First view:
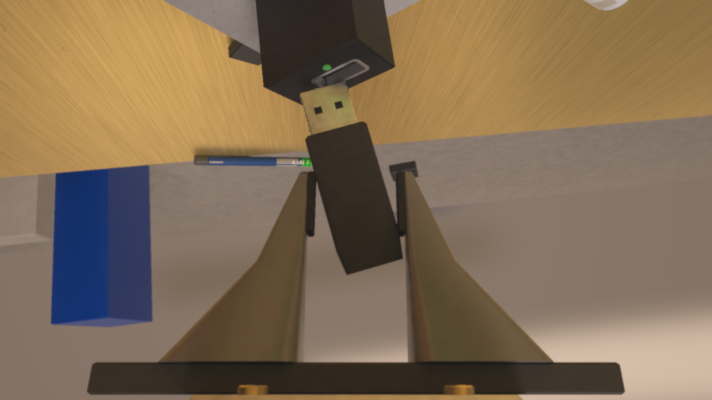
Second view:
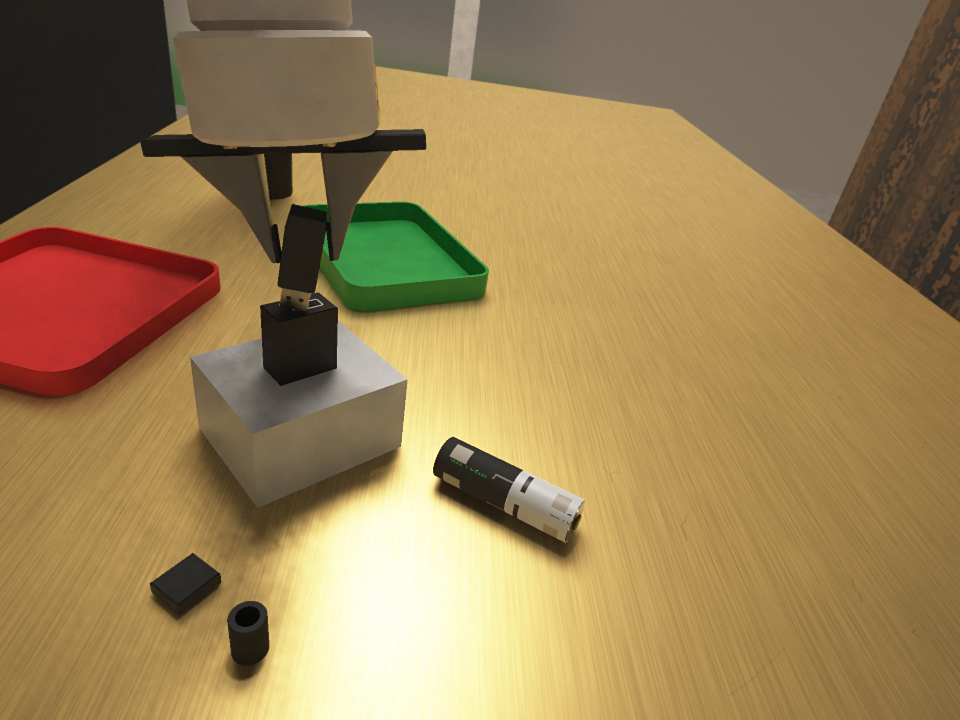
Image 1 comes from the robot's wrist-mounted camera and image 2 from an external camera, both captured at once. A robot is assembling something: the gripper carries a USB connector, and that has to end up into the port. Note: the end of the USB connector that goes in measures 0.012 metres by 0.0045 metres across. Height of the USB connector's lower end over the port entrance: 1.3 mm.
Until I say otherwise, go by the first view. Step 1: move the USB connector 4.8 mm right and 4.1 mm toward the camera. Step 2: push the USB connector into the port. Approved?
Not yet. Tilt the USB connector's tail end 8° left and 8° toward the camera, pivoting on its tip. Roll it 35° counterclockwise, as seen from its tail end. Then make that move, and slide it straight in.
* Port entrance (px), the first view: (340, 74)
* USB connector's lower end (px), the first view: (322, 89)
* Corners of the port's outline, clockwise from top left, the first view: (313, 80), (355, 60), (366, 68), (326, 87)
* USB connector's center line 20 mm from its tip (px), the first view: (344, 163)
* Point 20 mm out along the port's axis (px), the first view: (350, 149)
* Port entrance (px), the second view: (306, 305)
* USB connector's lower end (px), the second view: (294, 306)
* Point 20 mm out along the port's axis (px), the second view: (305, 264)
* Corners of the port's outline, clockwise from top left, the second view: (290, 305), (316, 299), (321, 304), (295, 310)
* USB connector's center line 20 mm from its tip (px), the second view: (299, 268)
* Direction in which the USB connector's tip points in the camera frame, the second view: [-0.30, 0.74, 0.60]
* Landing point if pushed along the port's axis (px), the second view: (294, 309)
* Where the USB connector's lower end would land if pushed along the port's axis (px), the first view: (322, 85)
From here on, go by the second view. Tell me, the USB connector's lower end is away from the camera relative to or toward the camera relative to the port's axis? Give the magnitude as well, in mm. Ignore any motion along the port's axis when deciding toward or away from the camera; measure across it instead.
3.6 mm toward
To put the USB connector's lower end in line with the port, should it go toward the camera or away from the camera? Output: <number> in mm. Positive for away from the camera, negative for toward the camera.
3.6
